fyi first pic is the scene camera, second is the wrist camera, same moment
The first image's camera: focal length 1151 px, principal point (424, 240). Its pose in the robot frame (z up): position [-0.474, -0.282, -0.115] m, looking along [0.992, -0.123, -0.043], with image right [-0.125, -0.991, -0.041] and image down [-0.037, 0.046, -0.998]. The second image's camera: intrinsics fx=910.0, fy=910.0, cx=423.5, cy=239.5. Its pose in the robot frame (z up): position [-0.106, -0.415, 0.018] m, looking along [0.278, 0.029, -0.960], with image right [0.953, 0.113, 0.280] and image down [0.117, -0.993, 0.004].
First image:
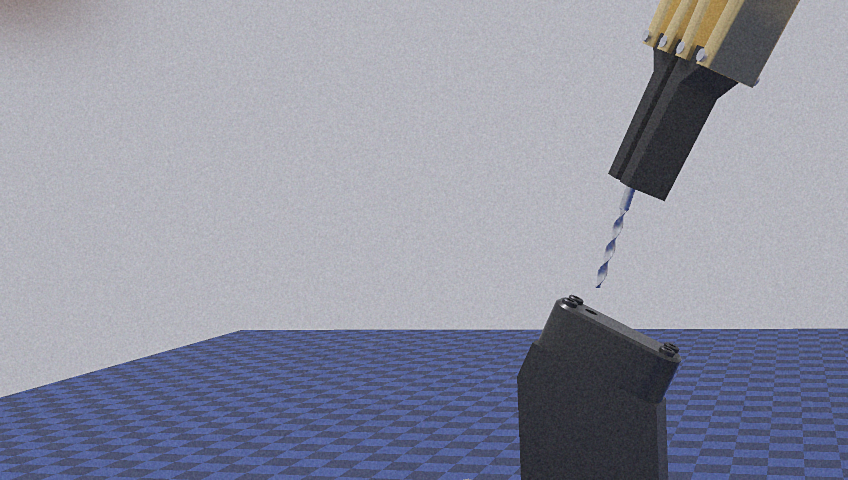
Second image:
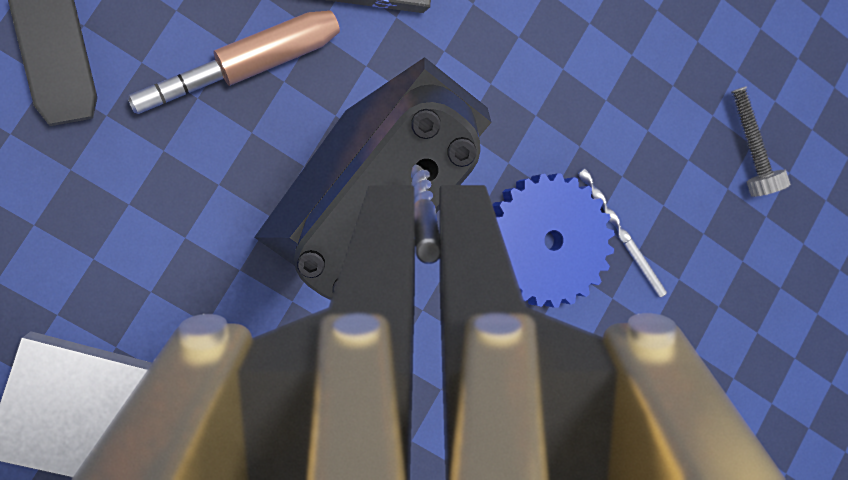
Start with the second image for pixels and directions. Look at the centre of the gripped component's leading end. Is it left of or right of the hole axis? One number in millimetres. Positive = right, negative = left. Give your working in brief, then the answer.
Leading end at (420, 172), hole at (426, 170)
Gap along the axis ≈ 10.0 mm
Pushed straight in, it lands at (420, 157)
Its miss has a component of 6.1 px left
Scale that way ≈ 4.84 px/mm
Offset = 6.1 / 4.84 = 1.3 mm
Final answer: -1.3

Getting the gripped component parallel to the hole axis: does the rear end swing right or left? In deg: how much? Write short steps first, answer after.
Leading end at (420, 172)
50 mm back along its center line: (427, 241)
If it were straight, that would be at (418, 275)
The difference has a component of 9.2 px right
At about 6.94 px/mm, that's 9.2 / 6.94 = 1.3 mm
Its rear end leans asin(1.3 / 50) = 1° that way, so its leading end points left
Final answer: left, 1°

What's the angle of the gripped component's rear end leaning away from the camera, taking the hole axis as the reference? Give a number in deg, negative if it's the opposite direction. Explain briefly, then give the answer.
Leading end at (420, 172)
50 mm back along its center line: (427, 241)
If it were straight, that would be at (418, 275)
The difference has a component of 33.8 px towards the camera
At about 6.4 px/mm, that's 33.8 / 6.4 = 5.3 mm
Its rear end leans asin(5.3 / 50) = 6° that way, so its leading end points away from the camera
Final answer: -6

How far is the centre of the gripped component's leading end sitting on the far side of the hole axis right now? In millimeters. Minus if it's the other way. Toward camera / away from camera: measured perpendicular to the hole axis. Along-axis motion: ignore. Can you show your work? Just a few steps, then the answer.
The second image: leading end at (420, 172), hole at (426, 170)
The first image: leading end at (597, 287), hole at (591, 312)
Let g be the gap along the axis, d the offset away from the second image's camera, and s the offset to the right in the second image
s ≈ -1.3 mm
In the second image it looks 0.4 mm out along the axis: 0.3 g + 0.95 d + 0.01 s = 0.4
In the first image it looks 9.3 mm out along the axis: 0.98 g + 0.1 d + 0.18 s = 9.3
Solving: g = 10.0 mm, d = -2.7 mm
Final answer: -2.7
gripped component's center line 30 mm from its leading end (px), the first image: (623, 211)
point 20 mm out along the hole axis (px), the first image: (613, 264)
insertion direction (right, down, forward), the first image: [-0.38, 0.90, 0.20]
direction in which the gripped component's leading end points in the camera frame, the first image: [-0.28, 0.94, 0.21]
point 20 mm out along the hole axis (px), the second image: (426, 202)
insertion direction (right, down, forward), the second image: [0.00, -0.37, 0.93]
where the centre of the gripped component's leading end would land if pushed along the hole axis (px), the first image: (586, 311)

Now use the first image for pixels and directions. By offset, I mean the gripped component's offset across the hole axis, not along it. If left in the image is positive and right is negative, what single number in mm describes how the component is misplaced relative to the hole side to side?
+1.8 mm

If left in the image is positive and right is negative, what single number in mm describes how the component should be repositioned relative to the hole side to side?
-1.8 mm
